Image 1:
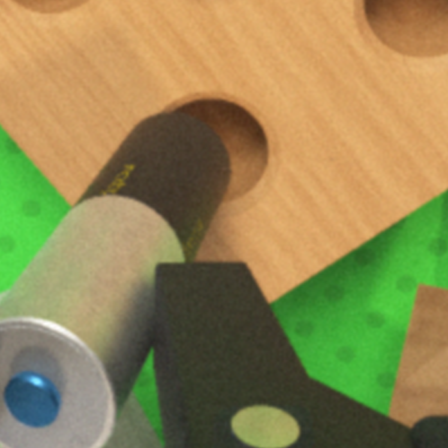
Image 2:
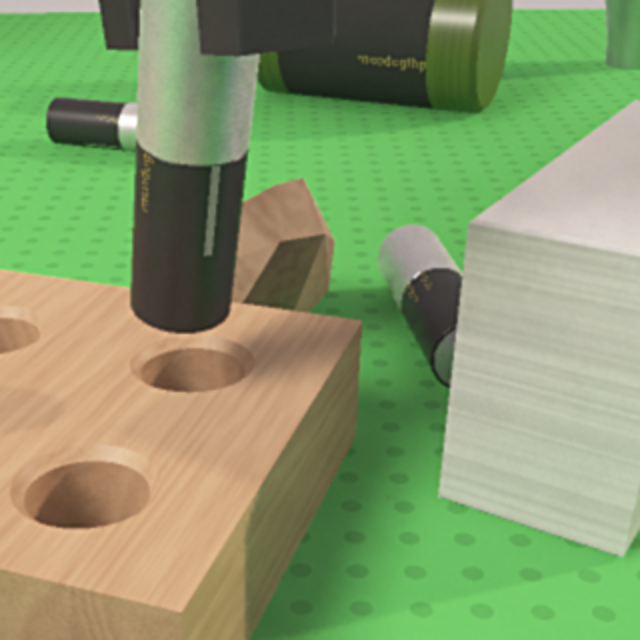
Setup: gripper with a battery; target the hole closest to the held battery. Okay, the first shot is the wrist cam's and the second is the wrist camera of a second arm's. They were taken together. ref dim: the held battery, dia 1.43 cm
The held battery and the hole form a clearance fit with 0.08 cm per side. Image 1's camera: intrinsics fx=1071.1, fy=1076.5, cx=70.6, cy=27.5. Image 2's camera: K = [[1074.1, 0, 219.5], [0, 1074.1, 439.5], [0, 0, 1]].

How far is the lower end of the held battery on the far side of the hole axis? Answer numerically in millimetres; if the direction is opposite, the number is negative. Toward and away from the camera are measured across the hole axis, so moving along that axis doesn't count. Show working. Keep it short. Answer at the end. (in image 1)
Image 1: leading end at (176, 163), hole at (211, 156)
Image 2: leading end at (180, 306), hole at (192, 362)
Let g be the gap along the axis, d the offset away from image 1's camera, and s the offset to the right in image 1
s ≈ -4.5 mm
In image 1 it looks 1.1 mm out along the axis: 0.4 g + 0.92 d + 0.03 s = 1.1
In image 2 it looks 7.9 mm out along the axis: 0.89 g + 0.2 d + 0.41 s = 7.9
Solving: g = 11.8 mm, d = -3.8 mm
Answer: -3.8
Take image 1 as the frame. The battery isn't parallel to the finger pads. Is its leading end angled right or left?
Right
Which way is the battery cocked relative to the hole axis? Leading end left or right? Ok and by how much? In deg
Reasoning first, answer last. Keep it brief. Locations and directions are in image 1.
Leading end at (176, 163)
50 mm back along its center line: (35, 395)
If it were straight, that would be at (151, 410)
The difference has a component of 118.1 px left
At about 11.88 px/mm, that's 118.1 / 11.88 = 9.9 mm
Its back end leans asin(9.9 / 50) = 11° that way, so its leading end points right
Answer: Right, 11°
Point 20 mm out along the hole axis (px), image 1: (209, 222)
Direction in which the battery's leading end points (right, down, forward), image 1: [0.33, -0.28, 0.90]
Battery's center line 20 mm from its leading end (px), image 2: (189, 177)
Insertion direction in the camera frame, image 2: [0.01, 0.85, 0.52]
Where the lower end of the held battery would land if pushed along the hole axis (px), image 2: (183, 380)
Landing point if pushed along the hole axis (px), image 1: (179, 128)
